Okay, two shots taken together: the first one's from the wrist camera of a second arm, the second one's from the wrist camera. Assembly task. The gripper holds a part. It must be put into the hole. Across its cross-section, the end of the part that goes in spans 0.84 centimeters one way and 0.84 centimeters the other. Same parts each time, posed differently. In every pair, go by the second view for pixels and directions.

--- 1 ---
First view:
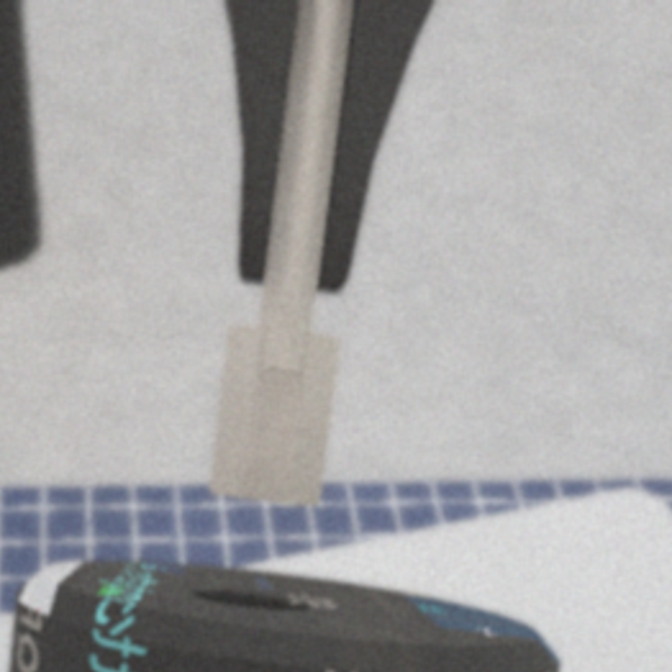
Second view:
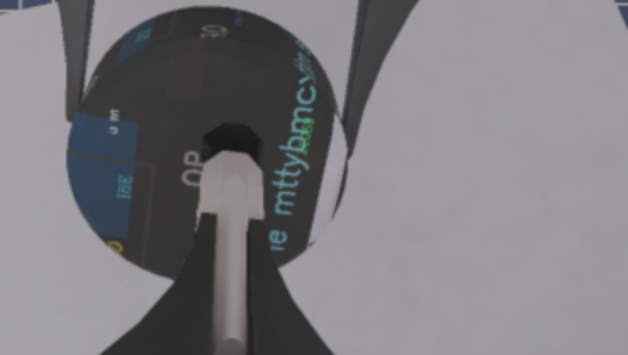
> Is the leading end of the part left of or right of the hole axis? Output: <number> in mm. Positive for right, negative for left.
0.0
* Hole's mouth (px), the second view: (231, 151)

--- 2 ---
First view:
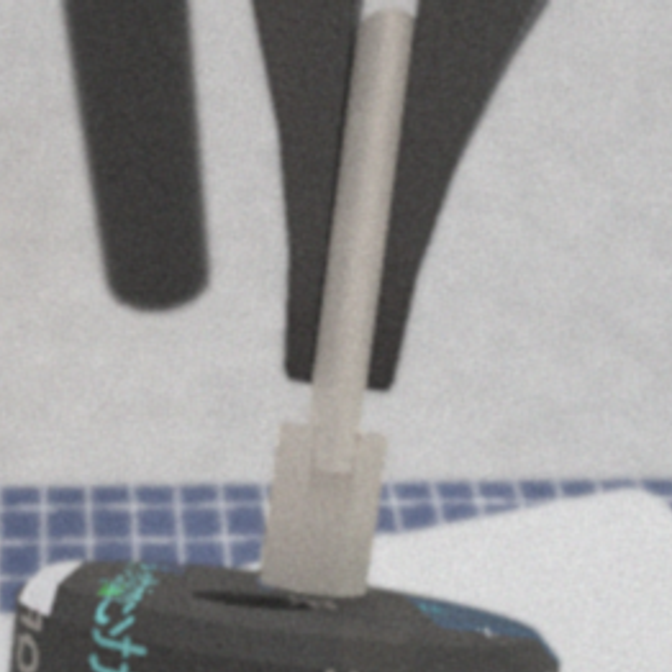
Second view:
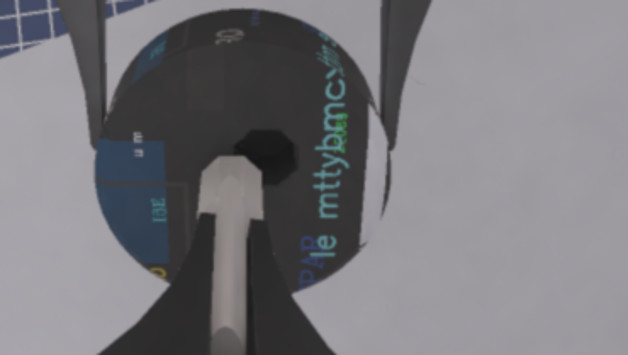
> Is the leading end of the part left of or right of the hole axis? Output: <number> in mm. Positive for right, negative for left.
-4.8
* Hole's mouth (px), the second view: (265, 158)

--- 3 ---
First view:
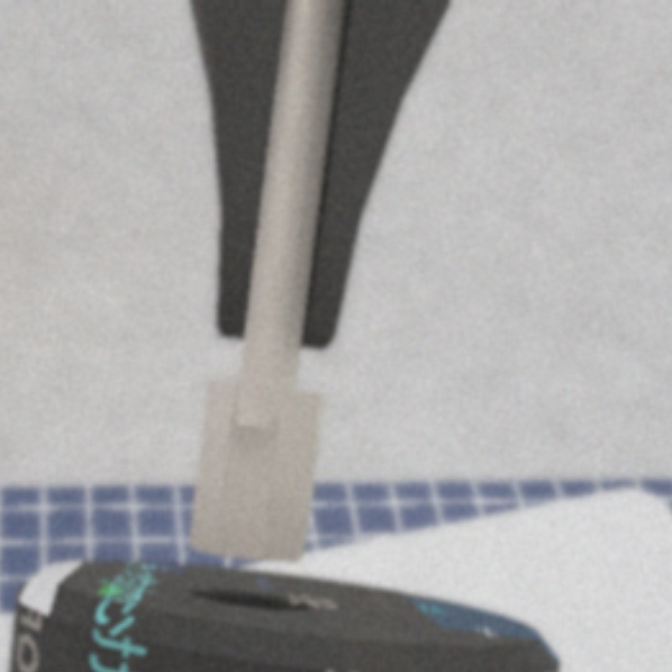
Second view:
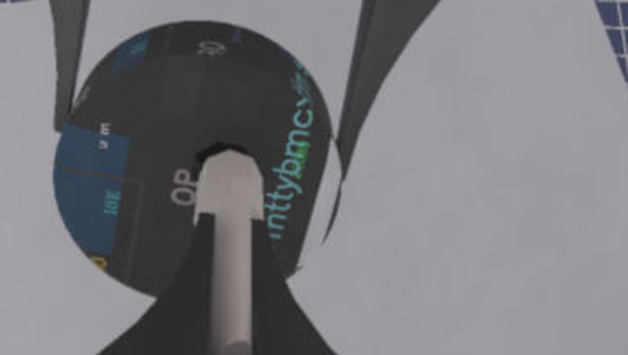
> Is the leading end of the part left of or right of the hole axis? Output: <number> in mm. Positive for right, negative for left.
1.0
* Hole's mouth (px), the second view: (223, 171)

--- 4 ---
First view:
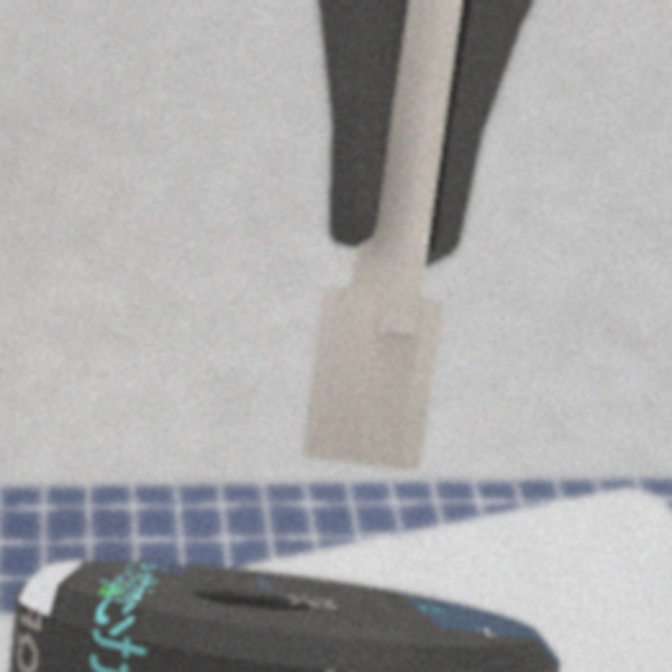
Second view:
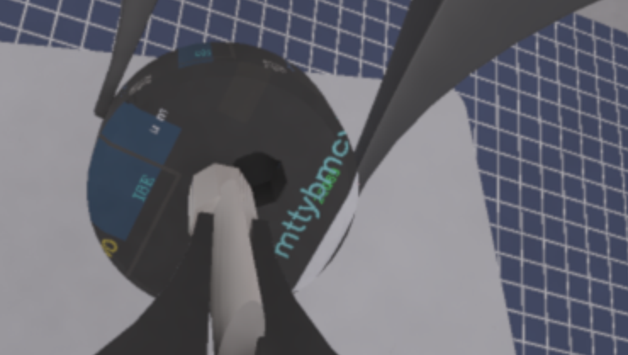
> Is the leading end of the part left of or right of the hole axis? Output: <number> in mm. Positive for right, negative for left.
-5.8
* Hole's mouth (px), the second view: (256, 181)

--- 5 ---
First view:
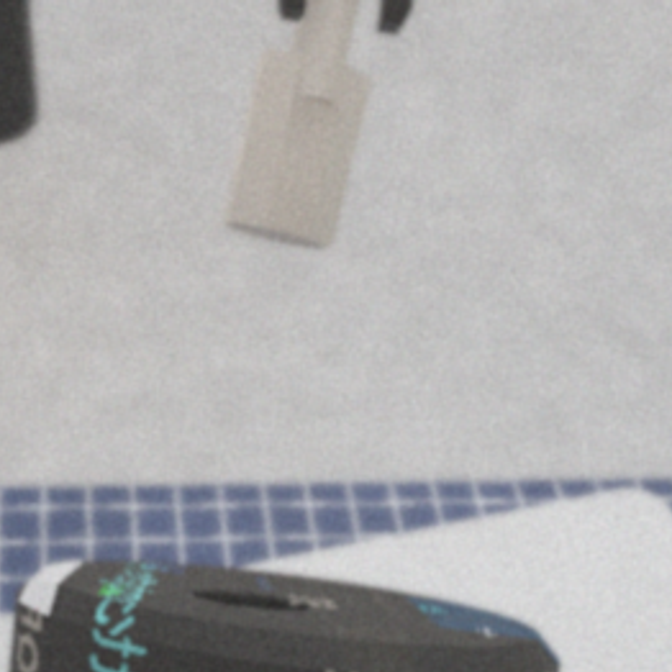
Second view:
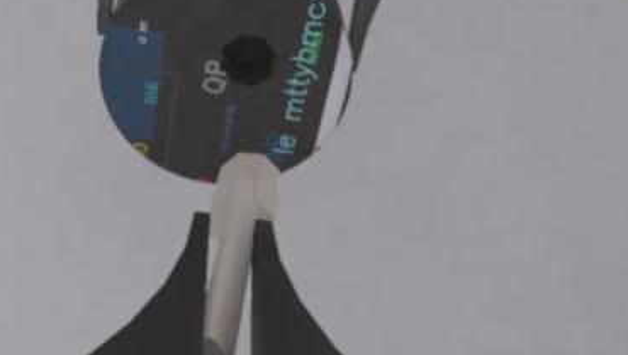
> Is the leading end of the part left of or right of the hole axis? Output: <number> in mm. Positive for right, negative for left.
0.6
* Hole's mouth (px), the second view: (248, 61)

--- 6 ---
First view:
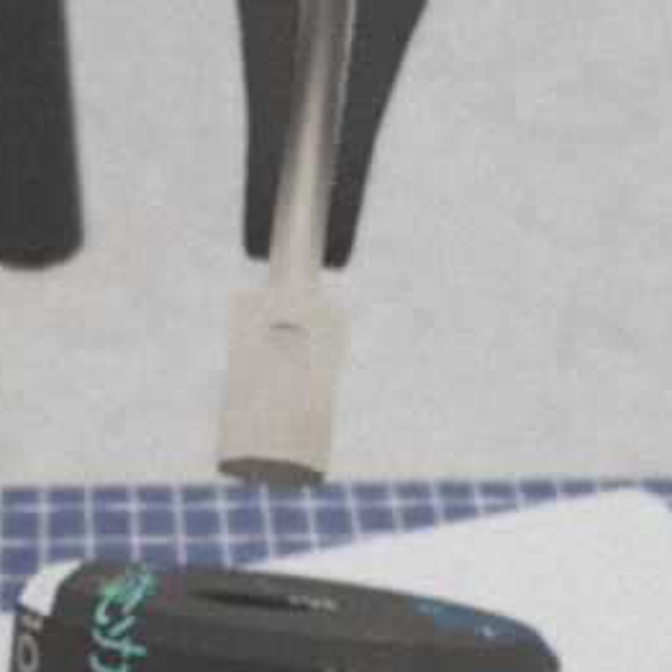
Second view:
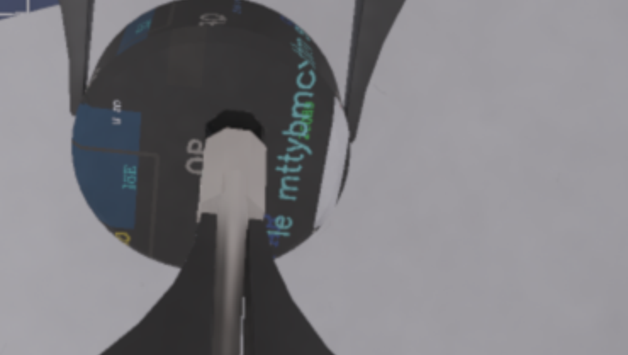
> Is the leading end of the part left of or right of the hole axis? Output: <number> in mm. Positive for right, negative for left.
0.1
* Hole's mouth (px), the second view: (234, 138)
